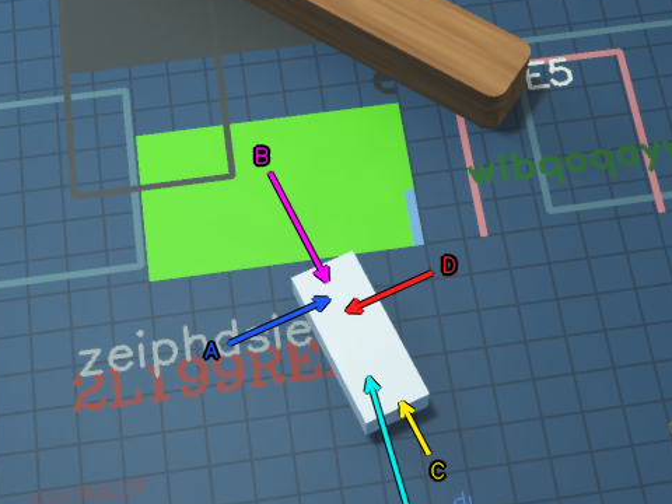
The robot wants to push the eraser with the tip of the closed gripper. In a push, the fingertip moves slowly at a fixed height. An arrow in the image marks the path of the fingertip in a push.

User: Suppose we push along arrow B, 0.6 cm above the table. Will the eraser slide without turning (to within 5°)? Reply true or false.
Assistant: true
